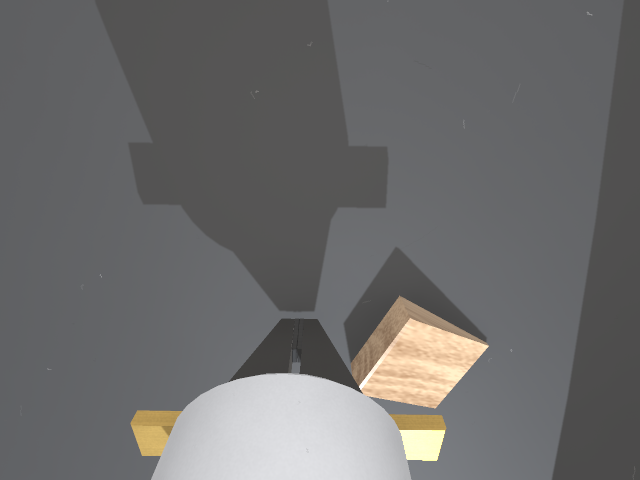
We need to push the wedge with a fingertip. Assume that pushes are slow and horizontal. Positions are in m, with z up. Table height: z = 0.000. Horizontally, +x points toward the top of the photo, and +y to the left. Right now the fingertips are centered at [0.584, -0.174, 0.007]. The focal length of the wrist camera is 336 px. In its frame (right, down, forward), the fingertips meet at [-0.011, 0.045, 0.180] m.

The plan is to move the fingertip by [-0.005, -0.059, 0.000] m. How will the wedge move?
It slides, and turns clockwise by about 25° (seen from above).
